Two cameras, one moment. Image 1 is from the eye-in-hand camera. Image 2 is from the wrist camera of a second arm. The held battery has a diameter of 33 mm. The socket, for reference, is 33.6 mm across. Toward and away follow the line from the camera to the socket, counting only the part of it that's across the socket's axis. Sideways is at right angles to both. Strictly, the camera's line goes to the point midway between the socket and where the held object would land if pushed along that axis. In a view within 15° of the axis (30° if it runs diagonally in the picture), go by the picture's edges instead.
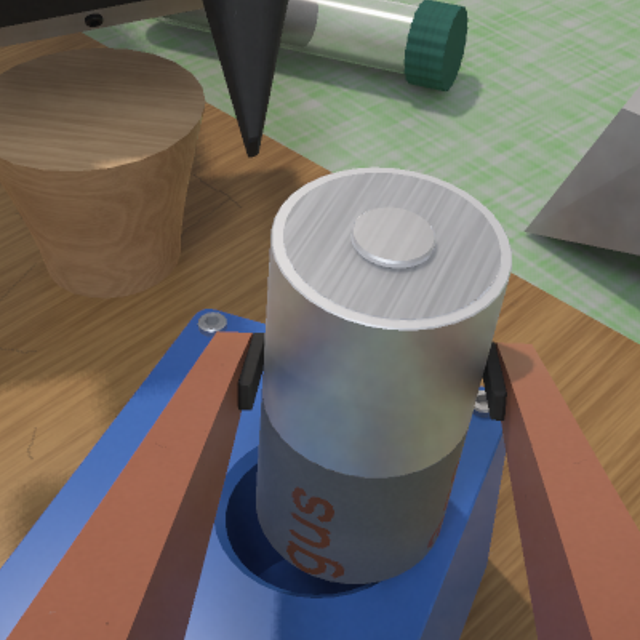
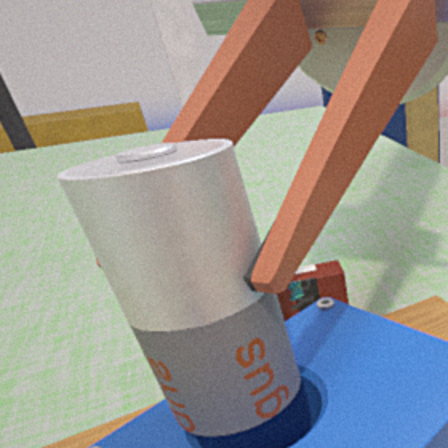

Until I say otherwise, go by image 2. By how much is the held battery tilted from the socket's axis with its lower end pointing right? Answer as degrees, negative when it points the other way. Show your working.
Lower end at [239, 393]
50 mm back along its center line: [169, 209]
If it were straight, that would be at [177, 214]
The difference has a component of 6.6 px left
At about 5.12 px/mm, that's 6.6 / 5.12 = 1.3 mm
Its top leans asin(1.3 / 50) = 1° that way, so its lower end points right
Answer: +1

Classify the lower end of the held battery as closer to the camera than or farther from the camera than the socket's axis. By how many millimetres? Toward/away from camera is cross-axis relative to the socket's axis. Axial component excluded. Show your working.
Image 2: lower end at [239, 393], socket at [258, 406]
Image 1: lower end at [350, 502], socket at [319, 507]
Let g be the gap along the axis, d the offset away from image 2's camera, and s the offset to the right in image 2
s ≈ -3.4 mm
In image 2 it looks 4.9 mm out along the axis: 0.76 g + 0.65 d + 0.01 s = 4.9
In image 1 it looks 0.8 mm out along the axis: 0.62 g - 0.61 d - 0.5 s = 0.8
Solving: g = 2.8 mm, d = 4.3 mm
Answer: 4.3 mm farther

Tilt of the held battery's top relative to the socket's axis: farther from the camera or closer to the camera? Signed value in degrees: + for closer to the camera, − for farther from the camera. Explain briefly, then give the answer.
Lower end at [239, 393]
50 mm back along its center line: [169, 209]
If it were straight, that would be at [177, 214]
The difference has a component of 7.2 px farther from the camera
At about 1.53 px/mm, that's 7.2 / 1.53 = 4.7 mm
Its top leans asin(4.7 / 50) = 5° that way, so its lower end points closer to the camera
Answer: -5

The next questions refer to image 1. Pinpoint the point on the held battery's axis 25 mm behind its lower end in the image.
[365, 410]

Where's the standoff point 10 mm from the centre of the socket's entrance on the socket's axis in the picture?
[319, 471]

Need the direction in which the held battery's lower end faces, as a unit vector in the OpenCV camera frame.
[-0.11, 0.69, 0.71]

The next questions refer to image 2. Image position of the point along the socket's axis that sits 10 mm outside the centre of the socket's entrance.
[248, 377]

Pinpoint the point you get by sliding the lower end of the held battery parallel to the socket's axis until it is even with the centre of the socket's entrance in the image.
[242, 401]

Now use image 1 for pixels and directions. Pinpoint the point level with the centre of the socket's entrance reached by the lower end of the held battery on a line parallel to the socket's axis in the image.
[349, 512]

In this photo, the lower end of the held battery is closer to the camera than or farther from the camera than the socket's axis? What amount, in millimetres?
1.0 mm closer

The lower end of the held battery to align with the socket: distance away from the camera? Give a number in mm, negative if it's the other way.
+1.0
